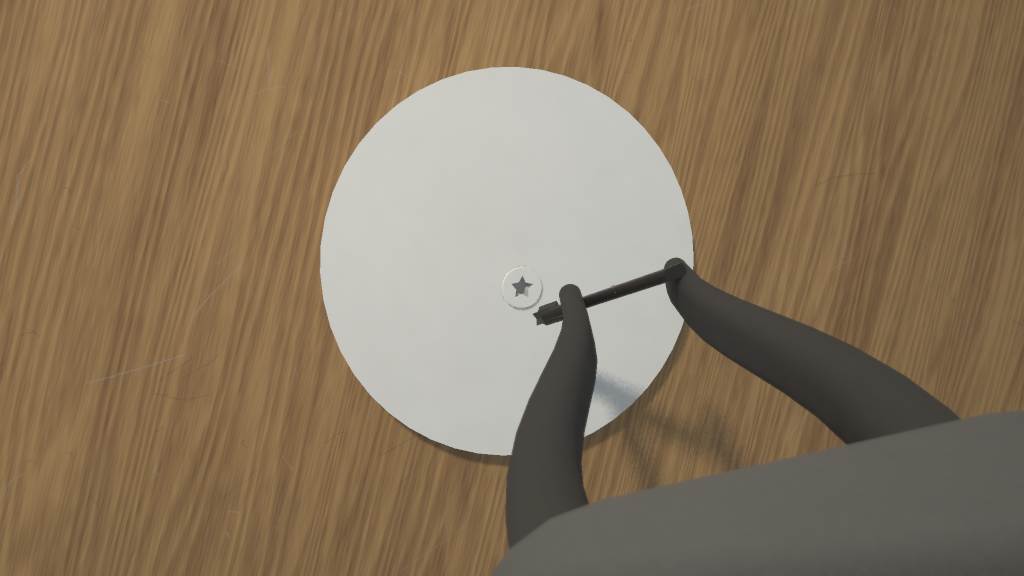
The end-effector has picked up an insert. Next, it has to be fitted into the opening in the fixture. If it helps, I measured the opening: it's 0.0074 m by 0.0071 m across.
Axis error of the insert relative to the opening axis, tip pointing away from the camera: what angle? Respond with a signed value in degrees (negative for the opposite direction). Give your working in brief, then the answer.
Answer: Tip at (540,317)
50 mm back along its center line: (669,274)
If it were straight, that would be at (611,342)
The difference has a component of 46.9 px further from the camera
At about 4.01 px/mm, that's 46.9 / 4.01 = 11.7 mm
Its tail end leans asin(11.7 / 50) = 14° that way, so its tip points nearer to the camera
So: -14
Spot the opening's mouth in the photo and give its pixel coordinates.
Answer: (522,287)
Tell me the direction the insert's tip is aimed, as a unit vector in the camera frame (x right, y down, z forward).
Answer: [-0.56, 0.23, 0.79]
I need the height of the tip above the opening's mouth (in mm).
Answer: 25.9 mm
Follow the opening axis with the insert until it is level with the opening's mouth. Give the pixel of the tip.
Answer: (515,308)
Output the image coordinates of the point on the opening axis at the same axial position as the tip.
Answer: (547,293)
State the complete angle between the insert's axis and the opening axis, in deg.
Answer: 26 degrees
